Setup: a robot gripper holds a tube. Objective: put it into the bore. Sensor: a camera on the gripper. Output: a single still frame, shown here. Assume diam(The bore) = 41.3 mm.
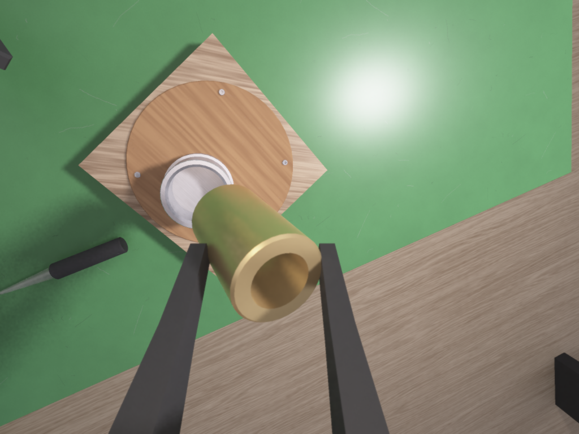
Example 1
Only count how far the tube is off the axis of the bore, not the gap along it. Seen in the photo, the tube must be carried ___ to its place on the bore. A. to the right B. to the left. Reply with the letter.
B
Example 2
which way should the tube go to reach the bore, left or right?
left
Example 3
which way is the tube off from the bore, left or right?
right
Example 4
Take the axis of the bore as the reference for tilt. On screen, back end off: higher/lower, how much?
Lower, 8°
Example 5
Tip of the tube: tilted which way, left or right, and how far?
15° to the left
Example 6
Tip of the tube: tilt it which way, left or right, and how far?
15° to the right
